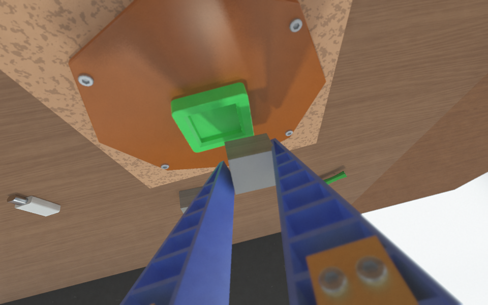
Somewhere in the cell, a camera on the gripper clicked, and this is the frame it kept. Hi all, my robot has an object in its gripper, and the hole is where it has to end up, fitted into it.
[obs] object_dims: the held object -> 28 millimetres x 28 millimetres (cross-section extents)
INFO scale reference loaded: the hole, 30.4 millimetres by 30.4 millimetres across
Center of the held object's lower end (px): (248, 154)
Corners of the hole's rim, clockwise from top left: (187, 118), (236, 105), (242, 134), (202, 145)
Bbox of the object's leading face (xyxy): [224, 132, 269, 174]
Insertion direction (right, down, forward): [-0.23, -0.82, 0.52]
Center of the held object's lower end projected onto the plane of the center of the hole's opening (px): (242, 134)
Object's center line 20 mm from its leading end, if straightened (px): (255, 180)
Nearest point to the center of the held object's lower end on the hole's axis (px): (222, 148)
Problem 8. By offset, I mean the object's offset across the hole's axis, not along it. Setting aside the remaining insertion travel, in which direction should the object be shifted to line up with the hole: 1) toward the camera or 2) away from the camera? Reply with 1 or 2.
1
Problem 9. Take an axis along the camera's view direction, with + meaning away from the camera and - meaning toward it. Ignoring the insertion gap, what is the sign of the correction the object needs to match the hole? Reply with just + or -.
-
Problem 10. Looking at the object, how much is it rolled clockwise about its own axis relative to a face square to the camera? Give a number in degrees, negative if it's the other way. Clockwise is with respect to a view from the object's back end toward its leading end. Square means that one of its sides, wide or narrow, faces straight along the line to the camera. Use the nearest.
+8
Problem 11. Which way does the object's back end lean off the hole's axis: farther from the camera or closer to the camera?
Closer
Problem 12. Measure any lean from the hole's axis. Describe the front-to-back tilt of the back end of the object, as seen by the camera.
Leaning toward the camera
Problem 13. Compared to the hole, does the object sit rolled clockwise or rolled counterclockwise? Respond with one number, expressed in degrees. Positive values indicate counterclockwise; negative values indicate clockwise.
-4
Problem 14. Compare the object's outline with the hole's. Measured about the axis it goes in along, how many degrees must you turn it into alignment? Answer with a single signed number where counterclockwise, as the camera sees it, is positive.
+4 degrees
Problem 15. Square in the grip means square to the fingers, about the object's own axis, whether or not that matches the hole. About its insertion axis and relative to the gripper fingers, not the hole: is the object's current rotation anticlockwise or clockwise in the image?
clockwise
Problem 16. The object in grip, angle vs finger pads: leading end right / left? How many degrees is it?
Left, 7°
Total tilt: 23°
